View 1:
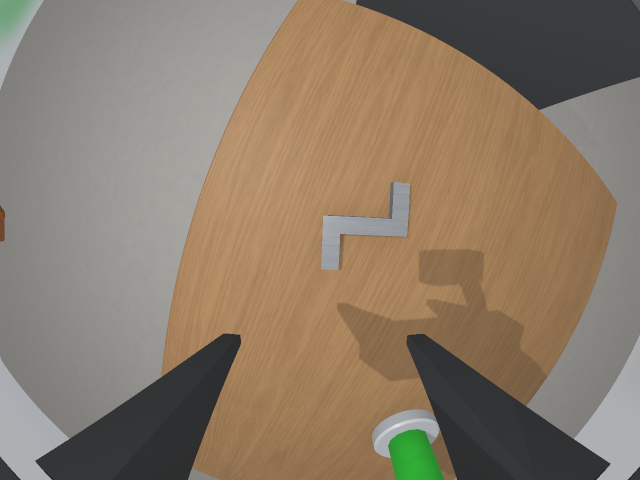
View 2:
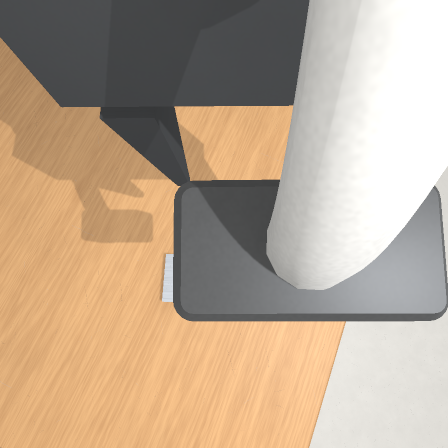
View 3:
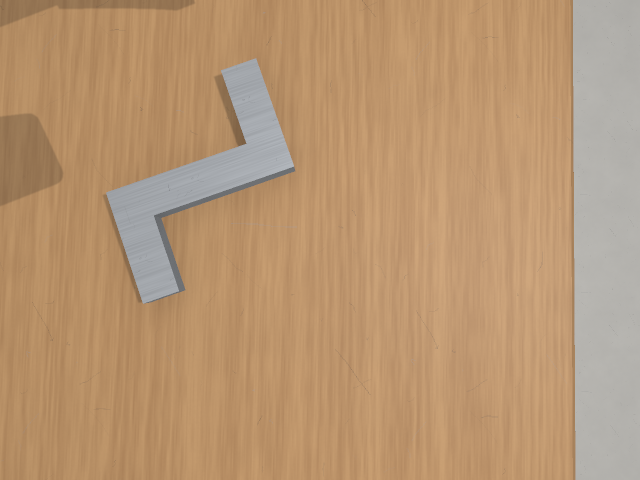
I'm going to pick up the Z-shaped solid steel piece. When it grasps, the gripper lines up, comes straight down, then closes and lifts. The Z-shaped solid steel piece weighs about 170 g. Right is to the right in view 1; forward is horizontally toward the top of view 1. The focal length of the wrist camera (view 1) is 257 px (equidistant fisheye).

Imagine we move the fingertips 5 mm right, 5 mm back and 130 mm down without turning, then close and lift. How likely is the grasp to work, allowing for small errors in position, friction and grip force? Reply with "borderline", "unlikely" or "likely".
borderline

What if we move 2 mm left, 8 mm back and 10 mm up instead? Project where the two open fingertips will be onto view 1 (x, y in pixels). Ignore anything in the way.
(231, 366) and (406, 368)

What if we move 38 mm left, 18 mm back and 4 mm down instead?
(176, 356) and (313, 371)

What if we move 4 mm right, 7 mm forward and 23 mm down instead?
(260, 302) and (401, 302)

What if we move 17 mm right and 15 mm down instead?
(285, 324) and (430, 320)

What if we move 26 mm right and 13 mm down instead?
(305, 327) and (448, 320)

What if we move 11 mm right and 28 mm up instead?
(248, 385) and (460, 376)

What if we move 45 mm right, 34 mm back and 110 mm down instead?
(337, 308) and (414, 306)
